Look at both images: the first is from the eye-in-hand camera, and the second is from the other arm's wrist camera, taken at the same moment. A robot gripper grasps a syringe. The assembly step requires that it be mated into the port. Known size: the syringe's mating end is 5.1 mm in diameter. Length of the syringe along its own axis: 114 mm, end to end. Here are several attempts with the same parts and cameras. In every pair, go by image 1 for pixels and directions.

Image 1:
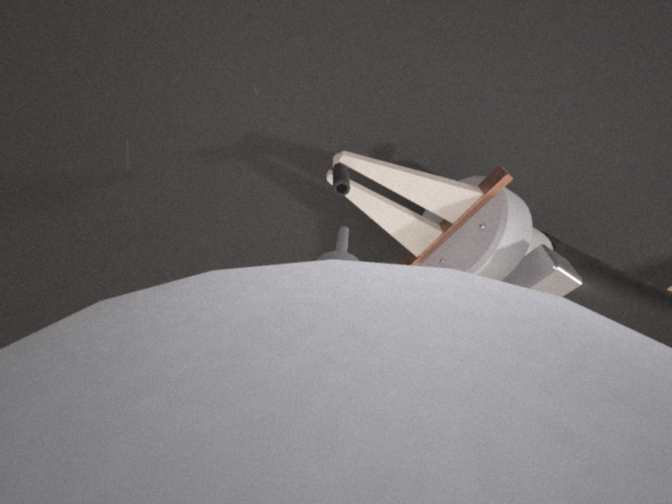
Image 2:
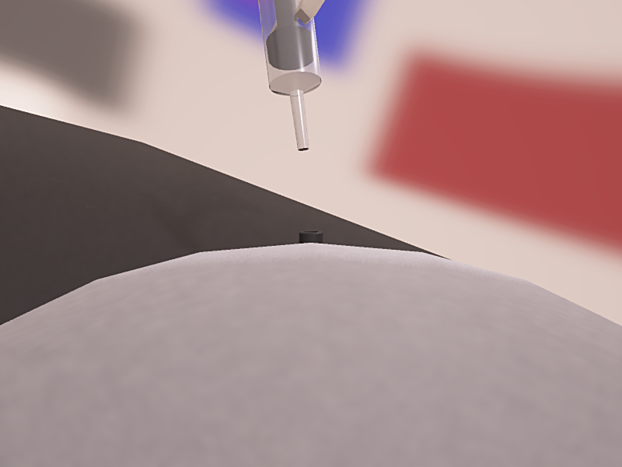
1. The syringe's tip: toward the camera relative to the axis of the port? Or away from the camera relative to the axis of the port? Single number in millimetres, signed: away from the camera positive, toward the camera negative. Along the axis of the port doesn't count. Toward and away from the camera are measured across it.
3.6
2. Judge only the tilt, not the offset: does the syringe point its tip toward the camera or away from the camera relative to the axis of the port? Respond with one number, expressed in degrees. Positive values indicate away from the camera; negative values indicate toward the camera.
-4
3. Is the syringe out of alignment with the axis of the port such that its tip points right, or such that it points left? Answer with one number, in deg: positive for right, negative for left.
7
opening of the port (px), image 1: [341, 188]

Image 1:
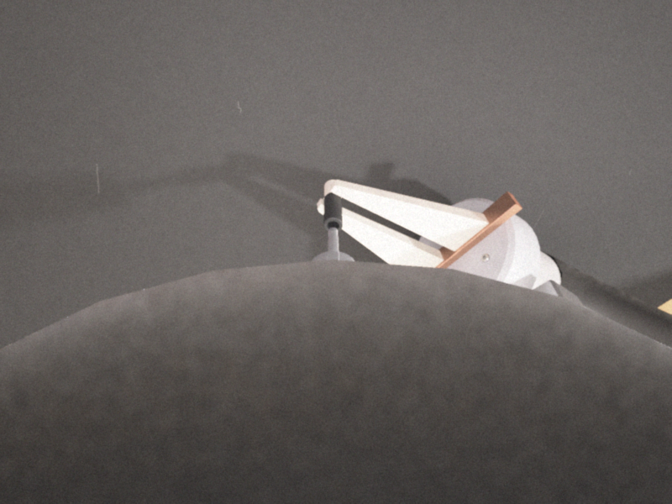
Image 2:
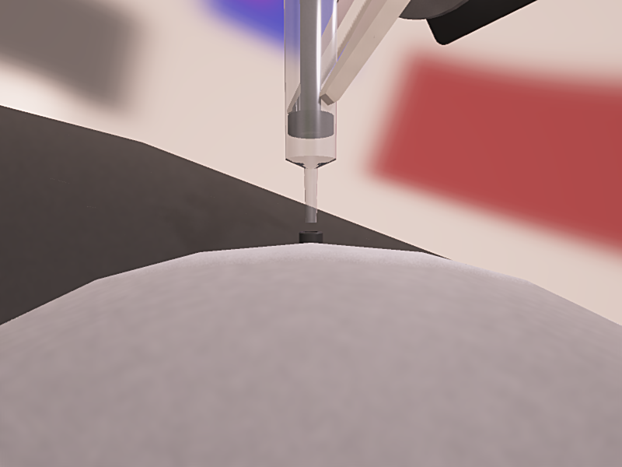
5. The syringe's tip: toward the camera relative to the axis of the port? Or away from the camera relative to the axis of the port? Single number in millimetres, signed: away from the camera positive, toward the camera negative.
0.0
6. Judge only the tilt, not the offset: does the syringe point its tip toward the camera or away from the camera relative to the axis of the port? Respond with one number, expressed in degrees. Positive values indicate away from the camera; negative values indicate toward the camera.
0
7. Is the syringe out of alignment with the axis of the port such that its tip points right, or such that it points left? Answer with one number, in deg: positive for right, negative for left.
0
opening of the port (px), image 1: [333, 226]

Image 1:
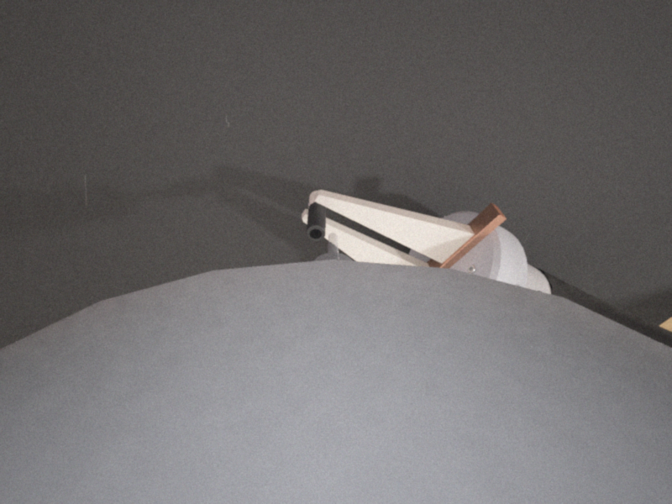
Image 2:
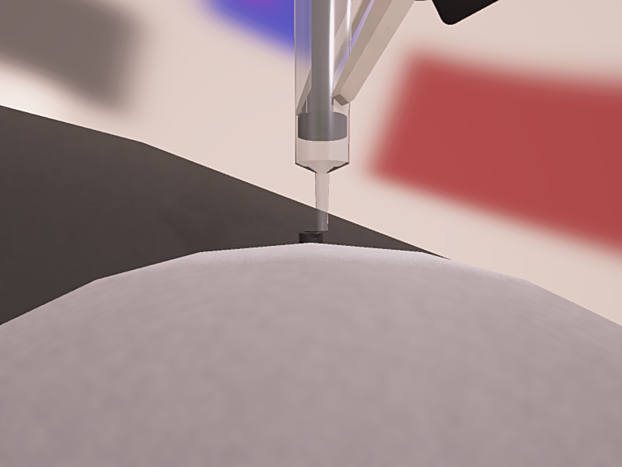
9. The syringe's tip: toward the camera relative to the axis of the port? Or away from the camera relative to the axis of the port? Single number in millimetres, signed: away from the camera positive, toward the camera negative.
0.2
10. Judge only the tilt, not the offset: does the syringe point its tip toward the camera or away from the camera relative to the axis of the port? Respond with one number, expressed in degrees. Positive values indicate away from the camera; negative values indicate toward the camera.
0
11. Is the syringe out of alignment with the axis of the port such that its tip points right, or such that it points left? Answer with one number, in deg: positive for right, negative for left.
0
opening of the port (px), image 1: [315, 234]

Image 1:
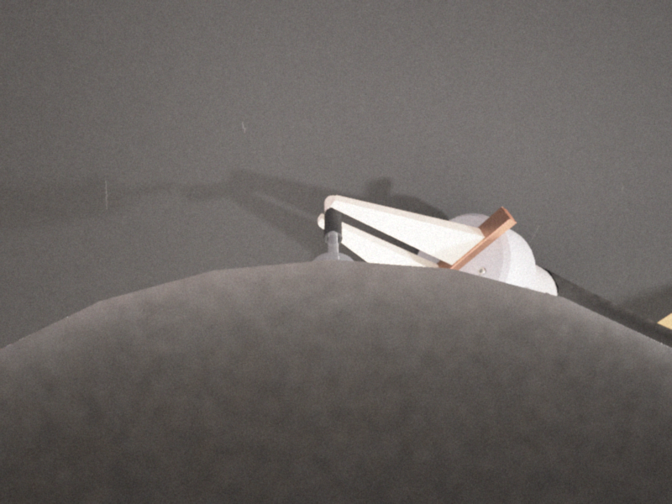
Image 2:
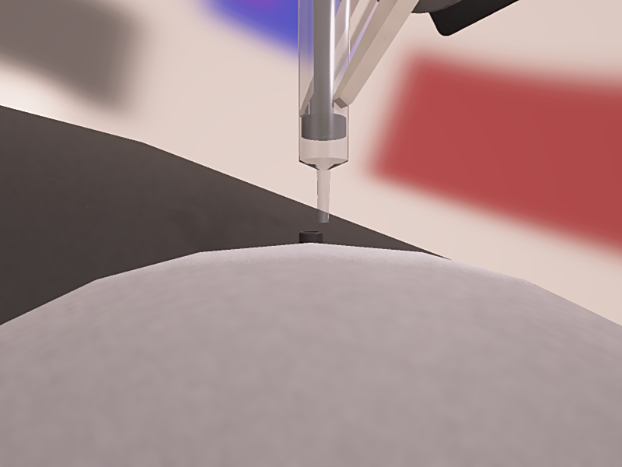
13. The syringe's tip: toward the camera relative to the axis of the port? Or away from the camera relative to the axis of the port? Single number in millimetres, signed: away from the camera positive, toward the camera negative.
-5.7
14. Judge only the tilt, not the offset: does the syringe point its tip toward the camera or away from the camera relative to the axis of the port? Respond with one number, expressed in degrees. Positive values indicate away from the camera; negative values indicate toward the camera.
0
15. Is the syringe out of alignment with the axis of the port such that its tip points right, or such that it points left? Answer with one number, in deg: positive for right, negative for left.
0
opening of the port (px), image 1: [333, 239]
